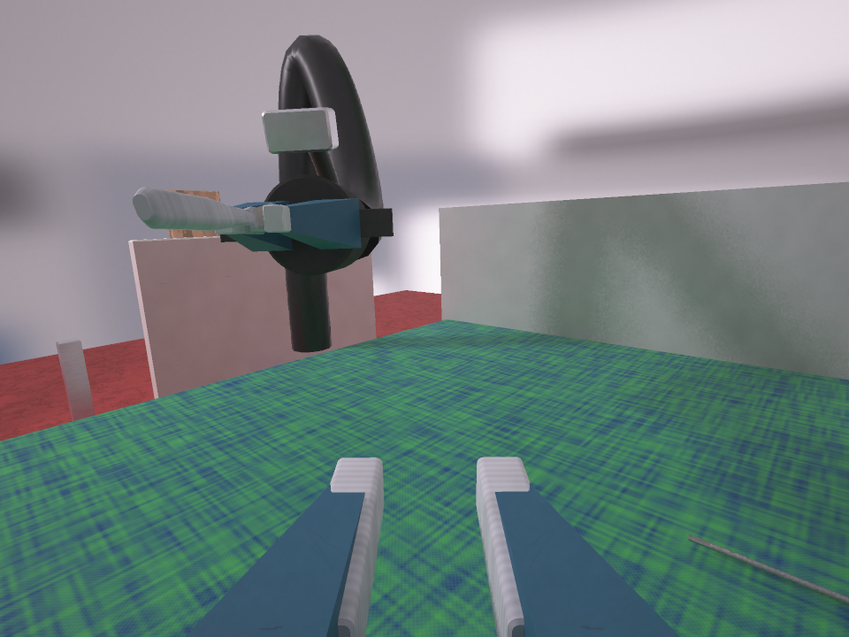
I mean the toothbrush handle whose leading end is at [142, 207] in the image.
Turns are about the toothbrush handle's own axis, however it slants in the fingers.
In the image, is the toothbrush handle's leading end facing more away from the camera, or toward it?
toward
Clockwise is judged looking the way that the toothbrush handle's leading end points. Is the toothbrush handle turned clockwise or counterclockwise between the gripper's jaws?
clockwise
